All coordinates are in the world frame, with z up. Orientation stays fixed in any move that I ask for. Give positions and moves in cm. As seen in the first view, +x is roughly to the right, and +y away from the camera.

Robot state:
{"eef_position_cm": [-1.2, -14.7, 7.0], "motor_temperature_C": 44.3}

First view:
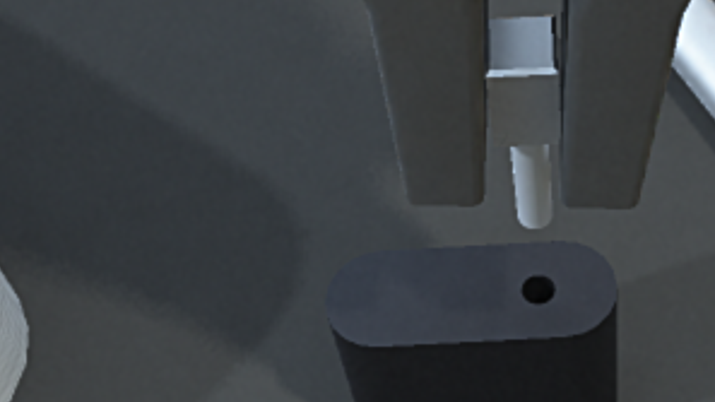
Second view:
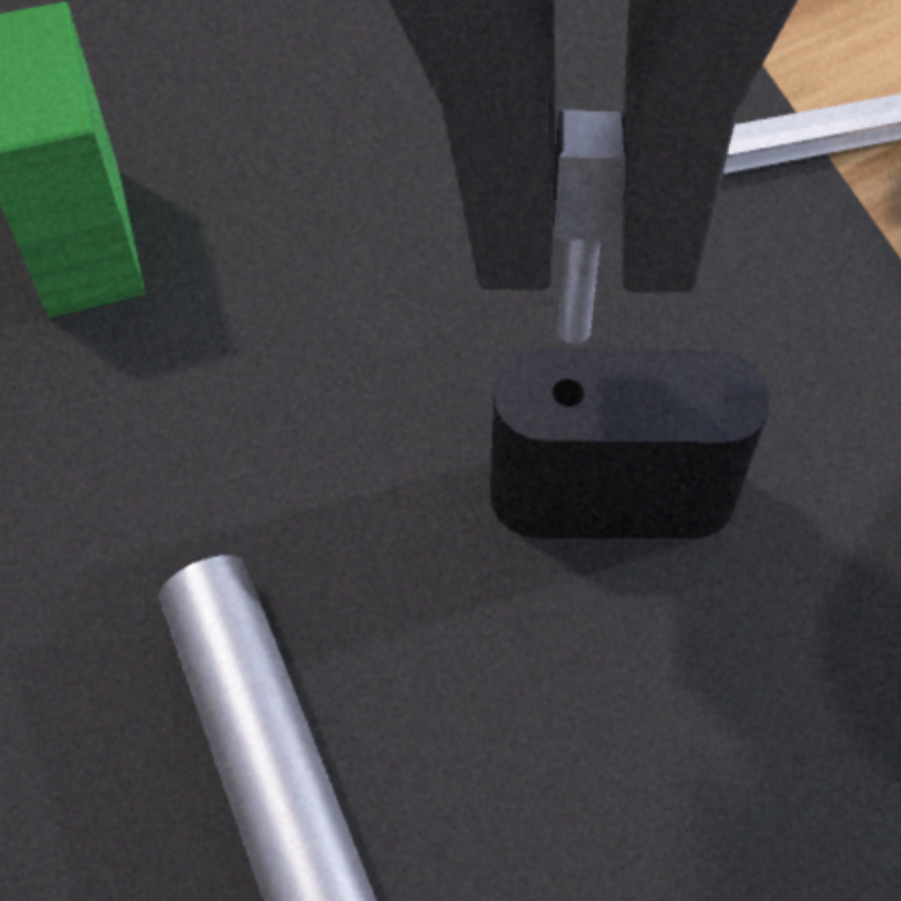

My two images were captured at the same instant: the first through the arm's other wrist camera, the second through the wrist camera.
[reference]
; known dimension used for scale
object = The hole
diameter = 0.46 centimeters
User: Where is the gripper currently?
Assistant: [-1.2, -14.7, 7.0]
